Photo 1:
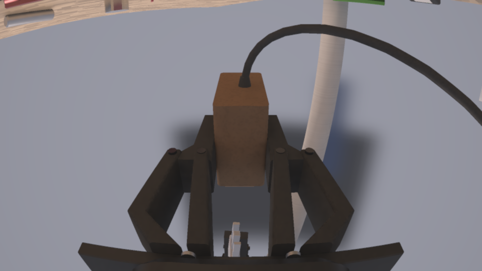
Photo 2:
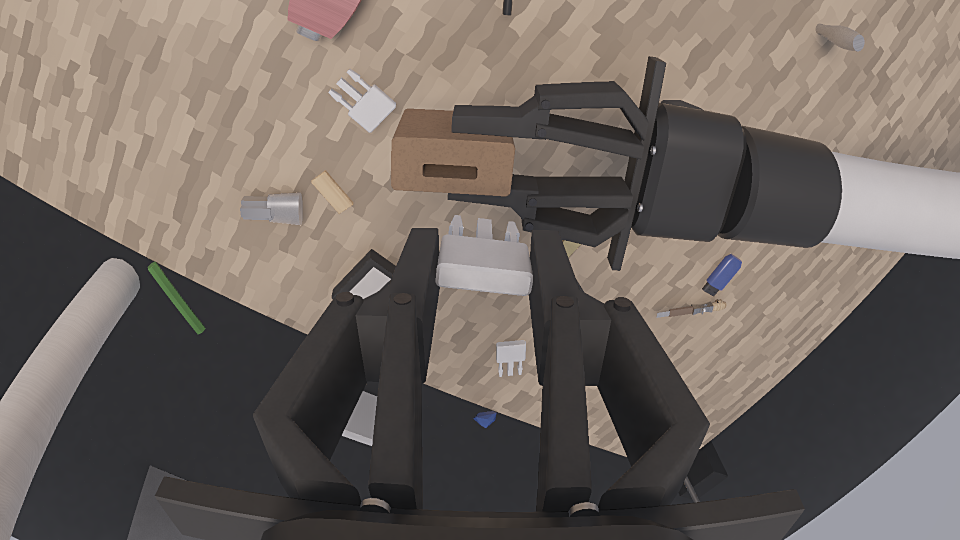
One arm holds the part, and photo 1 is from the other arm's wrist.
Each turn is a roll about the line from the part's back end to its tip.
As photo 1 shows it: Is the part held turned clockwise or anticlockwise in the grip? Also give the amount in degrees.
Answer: 6.4° anticlockwise
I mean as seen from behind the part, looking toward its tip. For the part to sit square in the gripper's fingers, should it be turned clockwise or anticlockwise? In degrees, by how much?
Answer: 6.4° anticlockwise
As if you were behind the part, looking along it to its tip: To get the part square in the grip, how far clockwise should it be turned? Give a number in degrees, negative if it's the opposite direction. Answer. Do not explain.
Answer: -6.4
